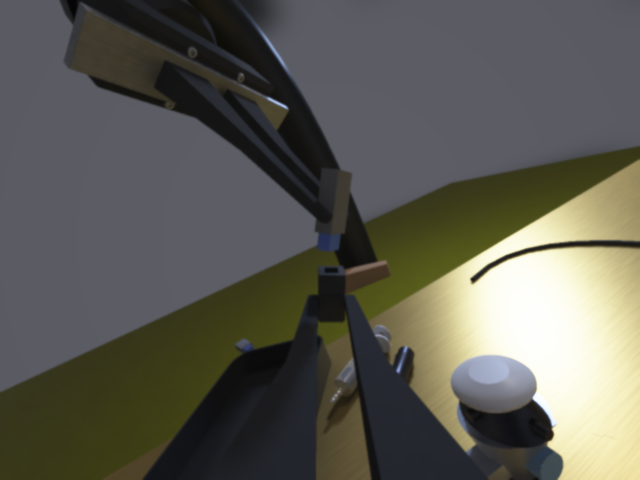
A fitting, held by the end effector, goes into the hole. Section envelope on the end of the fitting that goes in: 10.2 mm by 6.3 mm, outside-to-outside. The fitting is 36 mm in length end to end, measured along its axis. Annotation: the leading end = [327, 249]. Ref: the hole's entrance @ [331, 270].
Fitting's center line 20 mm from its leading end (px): [333, 206]
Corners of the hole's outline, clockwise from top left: [324, 267], [337, 267], [338, 273], [324, 273]
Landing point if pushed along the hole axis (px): [327, 272]
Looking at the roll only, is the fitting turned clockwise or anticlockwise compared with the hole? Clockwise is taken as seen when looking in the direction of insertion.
Clockwise
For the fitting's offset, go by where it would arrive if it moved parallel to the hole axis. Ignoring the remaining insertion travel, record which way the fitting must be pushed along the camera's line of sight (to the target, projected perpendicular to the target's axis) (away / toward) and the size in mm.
Away, 3.9 mm
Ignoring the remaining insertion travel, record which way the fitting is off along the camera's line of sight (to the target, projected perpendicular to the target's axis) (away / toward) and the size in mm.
Toward, 3.9 mm
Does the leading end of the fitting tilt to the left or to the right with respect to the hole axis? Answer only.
Left
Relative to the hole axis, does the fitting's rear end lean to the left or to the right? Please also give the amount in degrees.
7° right
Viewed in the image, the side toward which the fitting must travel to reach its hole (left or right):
Right
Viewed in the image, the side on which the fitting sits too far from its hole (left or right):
Left
